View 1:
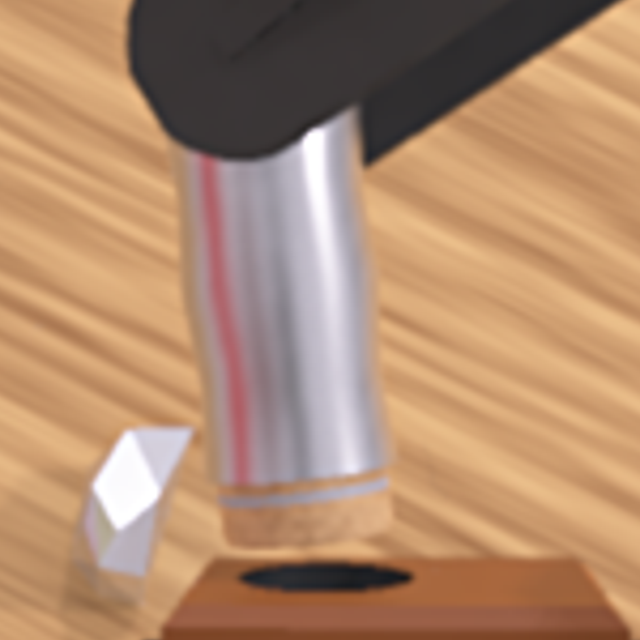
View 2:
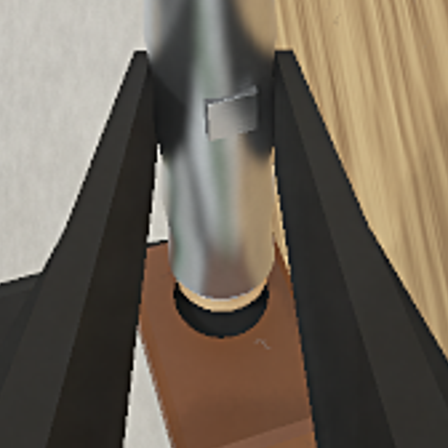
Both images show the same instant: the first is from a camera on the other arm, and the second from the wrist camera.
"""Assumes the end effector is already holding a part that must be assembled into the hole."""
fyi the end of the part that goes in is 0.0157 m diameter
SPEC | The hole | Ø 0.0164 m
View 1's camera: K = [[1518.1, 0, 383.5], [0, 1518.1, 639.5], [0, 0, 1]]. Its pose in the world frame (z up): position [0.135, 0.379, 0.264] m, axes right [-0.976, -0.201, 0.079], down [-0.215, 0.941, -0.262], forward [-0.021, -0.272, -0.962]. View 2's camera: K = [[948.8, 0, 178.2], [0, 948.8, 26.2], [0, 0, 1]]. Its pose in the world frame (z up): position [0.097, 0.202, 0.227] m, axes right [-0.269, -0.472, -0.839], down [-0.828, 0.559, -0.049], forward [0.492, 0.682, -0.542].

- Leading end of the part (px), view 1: (308, 535)
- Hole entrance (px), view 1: (326, 576)
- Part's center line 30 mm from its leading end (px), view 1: (270, 200)
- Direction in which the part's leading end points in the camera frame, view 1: [0.10, 0.97, 0.20]
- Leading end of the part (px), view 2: (222, 272)
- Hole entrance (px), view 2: (221, 292)
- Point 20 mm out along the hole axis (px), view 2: (219, 232)
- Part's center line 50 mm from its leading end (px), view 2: (211, 60)
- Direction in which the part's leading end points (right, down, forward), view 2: [0.06, 0.75, 0.66]
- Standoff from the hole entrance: 4 mm
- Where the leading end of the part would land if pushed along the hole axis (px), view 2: (222, 283)
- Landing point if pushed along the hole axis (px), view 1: (309, 575)
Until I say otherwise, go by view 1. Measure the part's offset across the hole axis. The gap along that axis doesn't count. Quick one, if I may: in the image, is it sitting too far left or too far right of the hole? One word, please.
left
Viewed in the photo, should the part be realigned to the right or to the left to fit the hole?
Right
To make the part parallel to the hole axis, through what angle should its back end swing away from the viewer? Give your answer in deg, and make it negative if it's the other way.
-1
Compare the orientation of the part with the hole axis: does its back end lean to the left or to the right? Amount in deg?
Left, 6°
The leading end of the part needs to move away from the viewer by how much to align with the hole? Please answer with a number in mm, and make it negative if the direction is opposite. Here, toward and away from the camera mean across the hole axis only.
-1
